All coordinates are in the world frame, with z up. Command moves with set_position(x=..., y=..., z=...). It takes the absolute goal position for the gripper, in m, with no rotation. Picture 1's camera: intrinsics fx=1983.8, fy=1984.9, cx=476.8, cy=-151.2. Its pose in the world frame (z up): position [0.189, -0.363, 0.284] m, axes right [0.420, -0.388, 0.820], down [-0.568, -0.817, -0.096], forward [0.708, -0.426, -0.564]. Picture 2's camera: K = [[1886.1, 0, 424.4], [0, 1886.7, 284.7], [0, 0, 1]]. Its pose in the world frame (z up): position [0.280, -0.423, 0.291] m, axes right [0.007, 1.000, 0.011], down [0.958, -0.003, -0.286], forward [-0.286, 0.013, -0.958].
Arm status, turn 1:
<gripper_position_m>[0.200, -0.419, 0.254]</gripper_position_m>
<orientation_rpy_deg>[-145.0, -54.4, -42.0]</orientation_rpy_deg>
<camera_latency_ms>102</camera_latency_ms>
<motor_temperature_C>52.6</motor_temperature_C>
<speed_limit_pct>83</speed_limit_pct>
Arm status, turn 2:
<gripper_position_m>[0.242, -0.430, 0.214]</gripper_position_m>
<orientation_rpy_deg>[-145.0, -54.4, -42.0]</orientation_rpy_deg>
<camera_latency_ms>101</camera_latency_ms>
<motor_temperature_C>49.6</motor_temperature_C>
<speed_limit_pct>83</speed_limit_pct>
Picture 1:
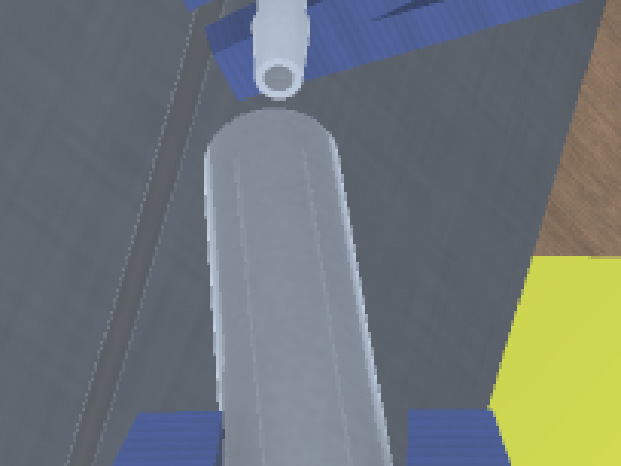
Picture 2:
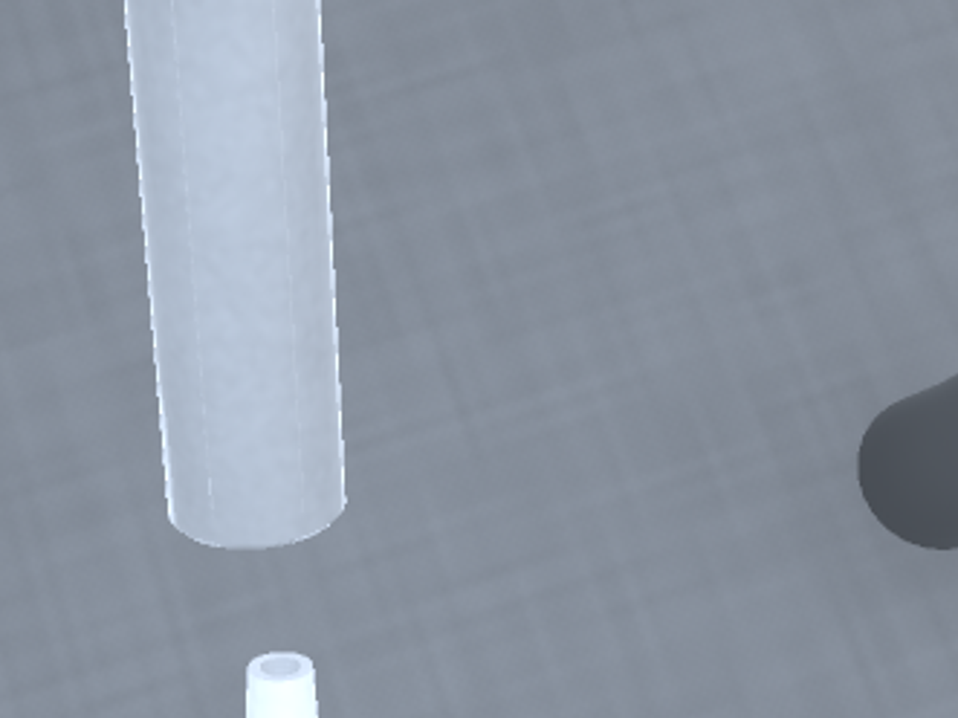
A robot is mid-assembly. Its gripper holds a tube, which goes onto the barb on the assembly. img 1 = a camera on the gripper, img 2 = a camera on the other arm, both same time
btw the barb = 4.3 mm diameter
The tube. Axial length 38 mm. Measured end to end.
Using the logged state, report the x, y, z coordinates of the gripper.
[0.242, -0.430, 0.214]
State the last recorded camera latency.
101 ms
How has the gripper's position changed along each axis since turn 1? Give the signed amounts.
[0.042, -0.011, -0.040]
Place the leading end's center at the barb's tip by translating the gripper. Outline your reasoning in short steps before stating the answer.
Now at [0.242, -0.430, 0.214]
Move by [0.007, 0.001, -0.003]
x: 0.242 + 0.007 = 0.249
y: -0.430 + 0.001 = -0.429
z: 0.214 - 0.003 = 0.211
=> set_position(x=0.249, y=-0.429, z=0.211)
